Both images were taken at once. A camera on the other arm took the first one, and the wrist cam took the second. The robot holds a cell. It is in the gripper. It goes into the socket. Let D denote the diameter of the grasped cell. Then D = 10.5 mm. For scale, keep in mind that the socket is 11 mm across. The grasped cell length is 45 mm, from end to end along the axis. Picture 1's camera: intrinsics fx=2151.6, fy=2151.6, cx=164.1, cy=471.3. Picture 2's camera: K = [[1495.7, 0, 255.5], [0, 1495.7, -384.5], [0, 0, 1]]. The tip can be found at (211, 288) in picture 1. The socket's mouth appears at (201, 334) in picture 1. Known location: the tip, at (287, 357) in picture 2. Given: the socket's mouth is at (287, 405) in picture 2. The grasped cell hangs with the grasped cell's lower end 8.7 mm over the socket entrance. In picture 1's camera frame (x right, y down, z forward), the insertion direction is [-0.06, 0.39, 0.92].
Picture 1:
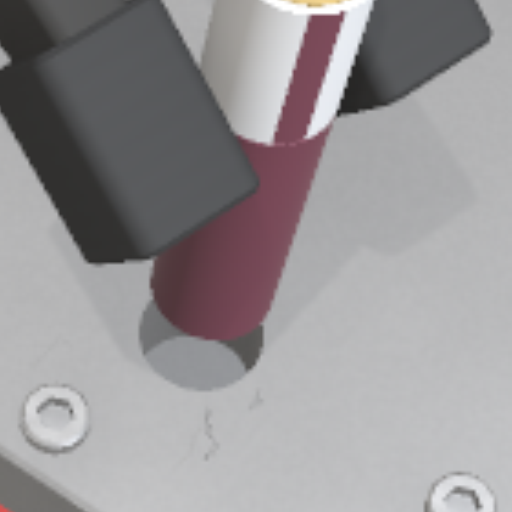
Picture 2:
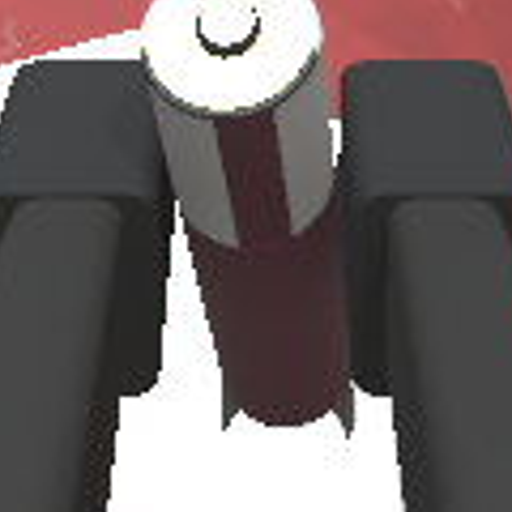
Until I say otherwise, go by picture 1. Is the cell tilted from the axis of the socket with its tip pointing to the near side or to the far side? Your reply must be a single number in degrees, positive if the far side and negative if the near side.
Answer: -4

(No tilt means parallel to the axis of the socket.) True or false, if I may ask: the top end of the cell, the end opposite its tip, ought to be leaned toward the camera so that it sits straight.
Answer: True
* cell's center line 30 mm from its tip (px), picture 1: (272, 74)
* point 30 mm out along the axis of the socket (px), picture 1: (230, 155)
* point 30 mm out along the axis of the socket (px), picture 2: (293, 224)
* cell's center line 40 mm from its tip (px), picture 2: (235, 71)
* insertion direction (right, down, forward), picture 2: [0.00, 0.75, 0.66]
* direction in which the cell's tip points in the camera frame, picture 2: [0.09, 0.75, 0.66]
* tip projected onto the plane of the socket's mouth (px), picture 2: (285, 403)
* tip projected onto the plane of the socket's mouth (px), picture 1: (203, 334)
